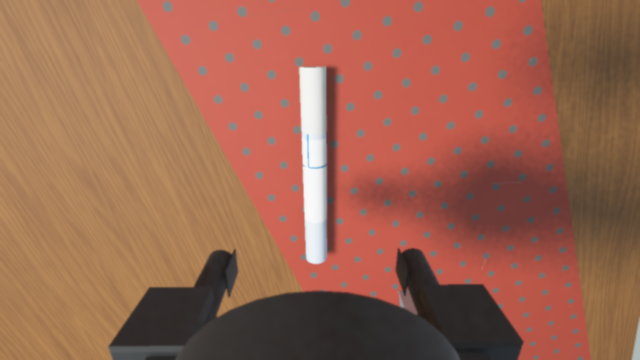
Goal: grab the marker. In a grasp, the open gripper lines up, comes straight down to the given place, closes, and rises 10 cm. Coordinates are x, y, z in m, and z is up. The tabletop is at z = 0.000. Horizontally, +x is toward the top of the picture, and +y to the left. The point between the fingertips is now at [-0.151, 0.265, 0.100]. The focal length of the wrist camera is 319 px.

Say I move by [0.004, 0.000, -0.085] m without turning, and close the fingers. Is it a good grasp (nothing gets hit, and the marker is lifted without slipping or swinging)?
No
